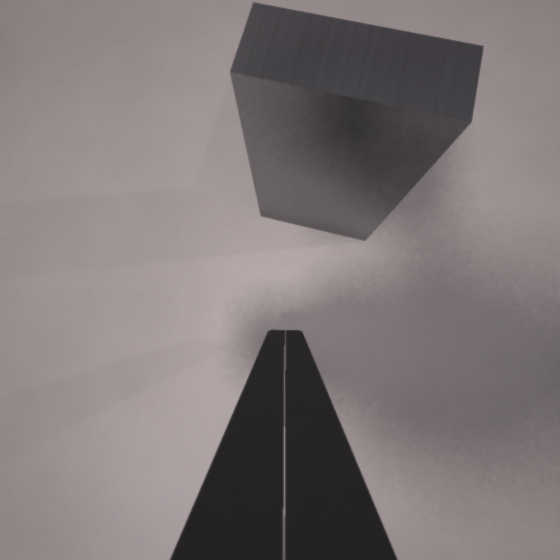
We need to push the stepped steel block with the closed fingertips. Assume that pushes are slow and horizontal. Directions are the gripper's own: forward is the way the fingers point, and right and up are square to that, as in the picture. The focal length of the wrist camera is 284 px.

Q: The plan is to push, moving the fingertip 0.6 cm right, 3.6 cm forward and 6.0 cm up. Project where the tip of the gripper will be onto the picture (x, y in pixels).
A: [300, 154]

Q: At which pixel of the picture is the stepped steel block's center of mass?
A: [333, 145]

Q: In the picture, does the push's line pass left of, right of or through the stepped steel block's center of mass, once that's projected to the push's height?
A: Left of it

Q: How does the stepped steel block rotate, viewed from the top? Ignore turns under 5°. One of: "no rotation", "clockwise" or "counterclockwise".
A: clockwise
